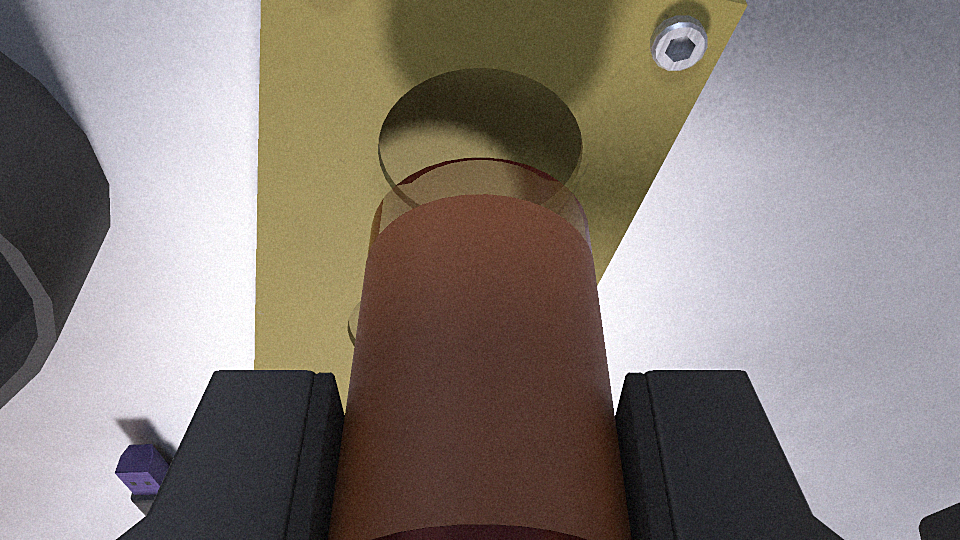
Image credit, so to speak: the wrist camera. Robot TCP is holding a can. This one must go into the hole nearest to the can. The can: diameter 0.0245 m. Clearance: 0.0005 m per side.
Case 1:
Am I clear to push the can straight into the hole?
Yes. It's lined up and straight, so push it straight in.
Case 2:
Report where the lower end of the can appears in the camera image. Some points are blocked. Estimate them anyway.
(480, 229)
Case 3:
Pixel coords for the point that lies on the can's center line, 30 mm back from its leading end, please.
(480, 470)
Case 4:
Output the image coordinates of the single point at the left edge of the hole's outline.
(378, 156)
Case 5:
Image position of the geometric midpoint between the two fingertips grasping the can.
(479, 421)
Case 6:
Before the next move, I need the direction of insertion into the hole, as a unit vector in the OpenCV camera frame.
[0.00, -0.74, 0.67]
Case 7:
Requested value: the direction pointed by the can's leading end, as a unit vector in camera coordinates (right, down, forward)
[0.00, -0.74, 0.67]
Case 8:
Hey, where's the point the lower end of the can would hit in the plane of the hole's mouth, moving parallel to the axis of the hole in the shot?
(480, 159)
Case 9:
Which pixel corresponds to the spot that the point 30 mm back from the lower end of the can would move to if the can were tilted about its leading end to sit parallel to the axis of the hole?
(480, 470)
